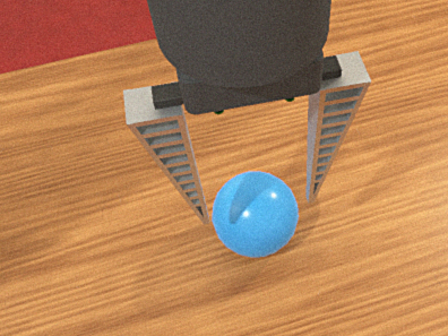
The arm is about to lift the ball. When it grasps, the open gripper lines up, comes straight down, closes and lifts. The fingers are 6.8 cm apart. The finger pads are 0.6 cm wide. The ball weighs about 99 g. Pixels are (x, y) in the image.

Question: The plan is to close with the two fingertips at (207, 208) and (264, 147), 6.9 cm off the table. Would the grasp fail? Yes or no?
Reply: Yes
